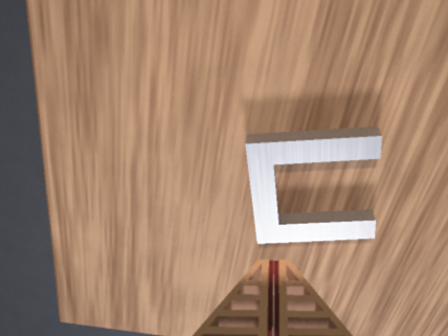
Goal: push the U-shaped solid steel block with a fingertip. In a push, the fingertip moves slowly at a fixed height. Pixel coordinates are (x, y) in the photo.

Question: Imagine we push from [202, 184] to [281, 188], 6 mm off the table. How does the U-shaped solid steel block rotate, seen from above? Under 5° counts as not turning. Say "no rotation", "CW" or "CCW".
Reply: no rotation
